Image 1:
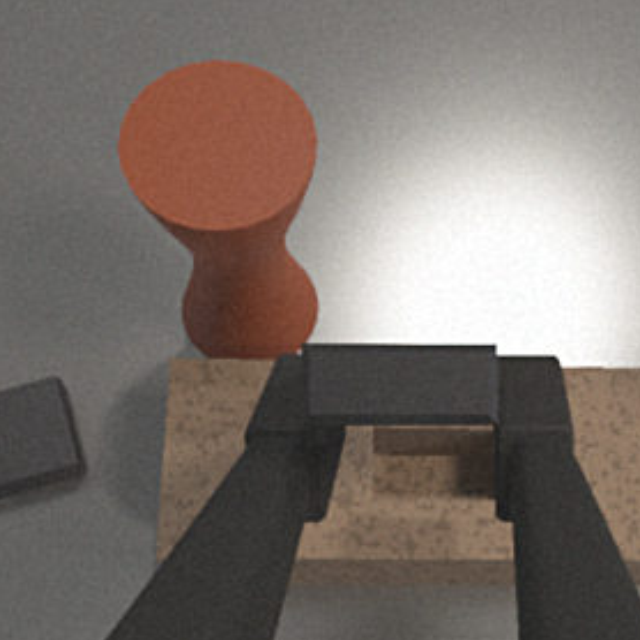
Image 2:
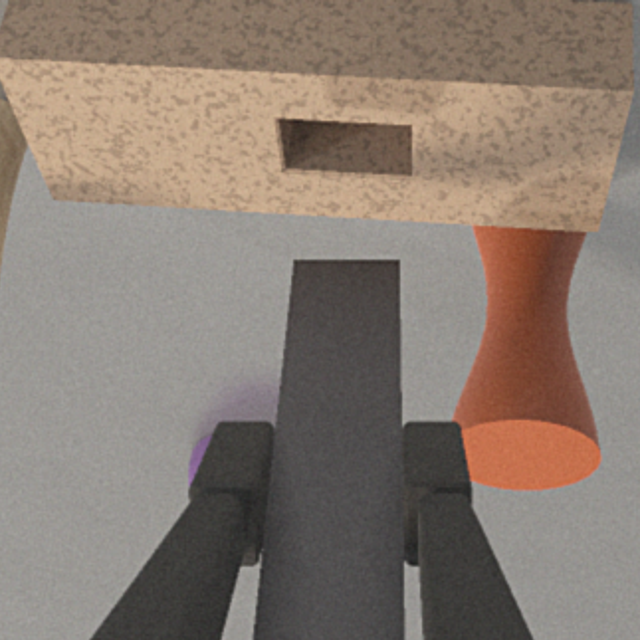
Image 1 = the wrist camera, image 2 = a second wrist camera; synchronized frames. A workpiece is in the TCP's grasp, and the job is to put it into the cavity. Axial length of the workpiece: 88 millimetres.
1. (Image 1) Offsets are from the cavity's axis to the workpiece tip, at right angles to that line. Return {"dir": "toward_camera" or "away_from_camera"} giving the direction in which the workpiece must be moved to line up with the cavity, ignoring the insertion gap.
{"dir": "toward_camera"}
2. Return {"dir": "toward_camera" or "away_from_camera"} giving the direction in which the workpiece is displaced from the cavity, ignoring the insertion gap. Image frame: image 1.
{"dir": "away_from_camera"}
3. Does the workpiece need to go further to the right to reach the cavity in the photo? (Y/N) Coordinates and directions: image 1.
Y
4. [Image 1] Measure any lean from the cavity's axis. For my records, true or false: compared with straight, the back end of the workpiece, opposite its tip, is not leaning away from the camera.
True
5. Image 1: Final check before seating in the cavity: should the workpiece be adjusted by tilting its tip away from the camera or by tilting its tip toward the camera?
It should be adjusted by tilting its tip 20° toward the camera.
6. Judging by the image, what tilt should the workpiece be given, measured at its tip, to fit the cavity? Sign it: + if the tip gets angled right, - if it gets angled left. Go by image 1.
-2°
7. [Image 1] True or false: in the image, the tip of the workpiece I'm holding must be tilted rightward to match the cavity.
False
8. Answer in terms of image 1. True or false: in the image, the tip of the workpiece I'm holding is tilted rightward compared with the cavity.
True
